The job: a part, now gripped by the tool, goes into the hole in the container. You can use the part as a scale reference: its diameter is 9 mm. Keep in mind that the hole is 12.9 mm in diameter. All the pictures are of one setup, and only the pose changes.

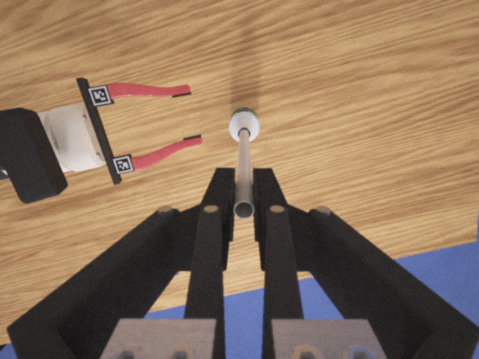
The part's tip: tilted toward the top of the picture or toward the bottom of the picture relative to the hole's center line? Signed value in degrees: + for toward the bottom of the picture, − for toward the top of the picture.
0

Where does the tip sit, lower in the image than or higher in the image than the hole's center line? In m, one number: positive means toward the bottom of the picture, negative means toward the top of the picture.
0.0000
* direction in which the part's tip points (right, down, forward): [0.00, -0.38, 0.92]

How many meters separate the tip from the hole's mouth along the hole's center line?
Can't tell exactly from nearly end-on: probably 0.0000 to 0.0240 m. A side view would help.

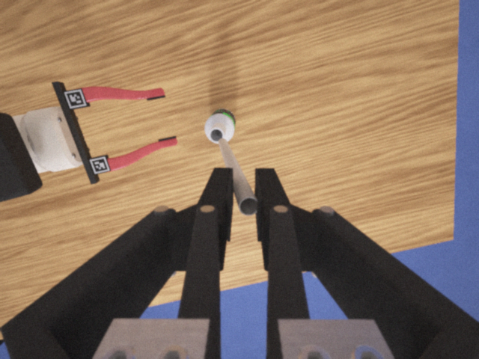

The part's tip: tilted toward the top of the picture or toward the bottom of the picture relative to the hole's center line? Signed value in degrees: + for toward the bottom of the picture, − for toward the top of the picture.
4

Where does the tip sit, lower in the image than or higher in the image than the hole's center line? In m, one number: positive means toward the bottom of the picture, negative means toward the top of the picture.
0.0048
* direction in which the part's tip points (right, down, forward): [-0.14, -0.32, 0.94]

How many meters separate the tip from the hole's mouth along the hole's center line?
Can't tell exactly from nearly end-on: probably 0.0070 to 0.0360 m. A side view would help.

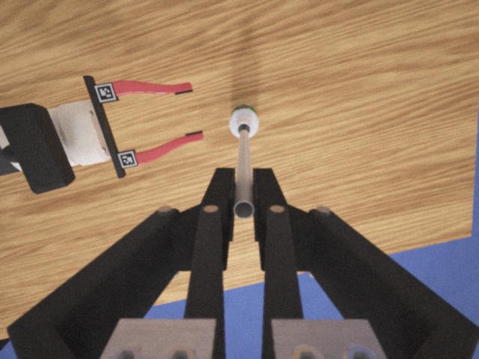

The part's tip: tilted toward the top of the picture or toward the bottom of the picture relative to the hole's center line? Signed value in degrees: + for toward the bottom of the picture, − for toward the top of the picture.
0

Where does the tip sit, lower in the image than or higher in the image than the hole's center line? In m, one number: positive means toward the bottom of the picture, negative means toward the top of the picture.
0.0019
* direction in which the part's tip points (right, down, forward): [0.00, -0.38, 0.92]

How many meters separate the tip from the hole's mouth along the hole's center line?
Can't tell exactly from nearly end-on: probably 0.0080 to 0.0370 m. A side view would help.

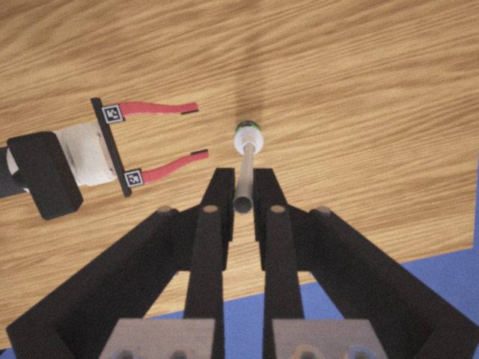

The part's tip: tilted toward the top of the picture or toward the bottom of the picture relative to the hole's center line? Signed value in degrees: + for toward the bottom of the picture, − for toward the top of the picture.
6

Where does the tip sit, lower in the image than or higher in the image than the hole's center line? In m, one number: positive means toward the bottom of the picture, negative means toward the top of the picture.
-0.0046
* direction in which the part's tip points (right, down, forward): [0.04, -0.29, 0.95]

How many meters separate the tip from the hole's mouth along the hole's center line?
Can't tell exactly from nearly end-on: probably 0.0030 to 0.0320 m. A side view would help.

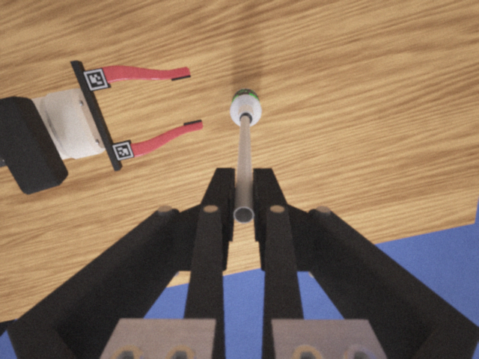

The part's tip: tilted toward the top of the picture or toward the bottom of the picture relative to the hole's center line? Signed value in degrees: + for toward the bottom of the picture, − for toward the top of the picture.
-1

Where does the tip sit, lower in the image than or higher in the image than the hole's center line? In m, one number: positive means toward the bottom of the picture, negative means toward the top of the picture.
0.0012
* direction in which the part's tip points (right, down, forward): [0.01, -0.47, 0.88]

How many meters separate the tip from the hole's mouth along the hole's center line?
Can't tell exactly from nearly end-on: probably 0.0000 to 0.0240 m. A side view would help.

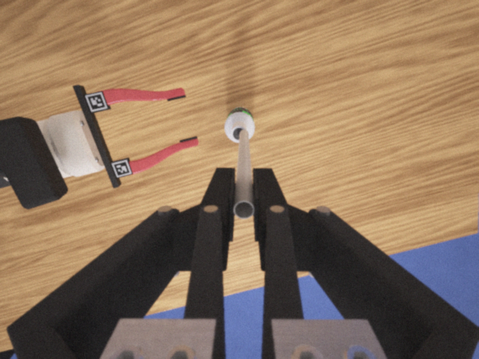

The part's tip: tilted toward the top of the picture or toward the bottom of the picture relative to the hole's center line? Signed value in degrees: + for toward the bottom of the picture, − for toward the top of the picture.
0

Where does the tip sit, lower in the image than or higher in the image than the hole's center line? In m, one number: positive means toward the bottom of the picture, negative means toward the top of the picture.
-0.0010
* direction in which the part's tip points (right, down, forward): [0.00, -0.38, 0.92]

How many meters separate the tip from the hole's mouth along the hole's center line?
Can't tell exactly from nearly end-on: probably 0.0000 to 0.0290 m. A side view would help.

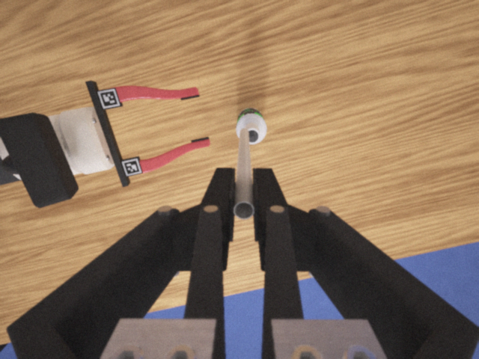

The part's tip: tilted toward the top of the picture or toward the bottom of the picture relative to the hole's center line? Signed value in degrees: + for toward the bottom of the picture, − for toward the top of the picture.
0

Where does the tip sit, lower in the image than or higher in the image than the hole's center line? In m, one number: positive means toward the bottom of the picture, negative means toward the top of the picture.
-0.0039
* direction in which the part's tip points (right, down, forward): [0.00, -0.39, 0.92]

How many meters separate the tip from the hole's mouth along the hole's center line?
Can't tell exactly from nearly end-on: probably 0.0000 to 0.0240 m. A side view would help.
